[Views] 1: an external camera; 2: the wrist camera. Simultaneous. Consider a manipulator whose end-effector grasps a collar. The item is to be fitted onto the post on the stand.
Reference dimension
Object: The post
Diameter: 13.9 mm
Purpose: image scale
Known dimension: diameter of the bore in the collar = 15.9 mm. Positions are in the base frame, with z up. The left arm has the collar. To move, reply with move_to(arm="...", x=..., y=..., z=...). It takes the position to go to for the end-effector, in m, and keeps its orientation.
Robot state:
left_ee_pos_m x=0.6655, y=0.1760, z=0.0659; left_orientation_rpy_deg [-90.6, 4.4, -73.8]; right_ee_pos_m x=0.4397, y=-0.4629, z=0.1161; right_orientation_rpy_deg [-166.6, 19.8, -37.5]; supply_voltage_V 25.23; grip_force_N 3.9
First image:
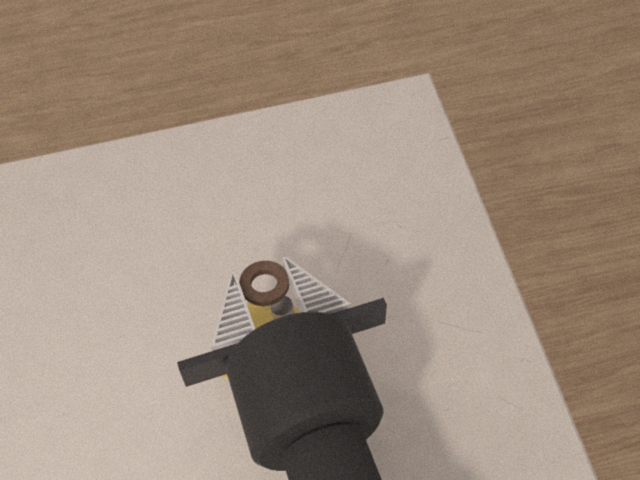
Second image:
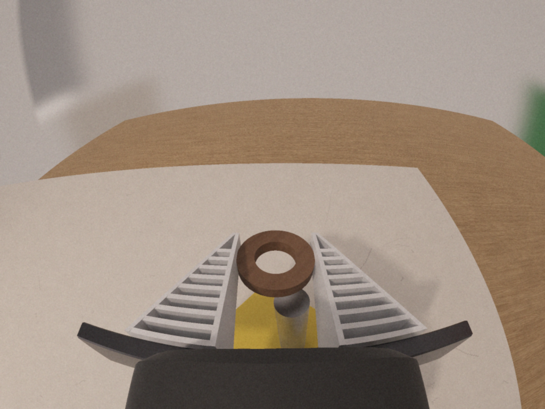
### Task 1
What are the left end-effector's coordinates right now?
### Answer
x=0.6655, y=0.1760, z=0.0659

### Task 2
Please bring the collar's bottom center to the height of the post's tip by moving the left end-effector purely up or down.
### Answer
move_to(arm="left", x=0.6655, y=0.1760, z=0.0577)
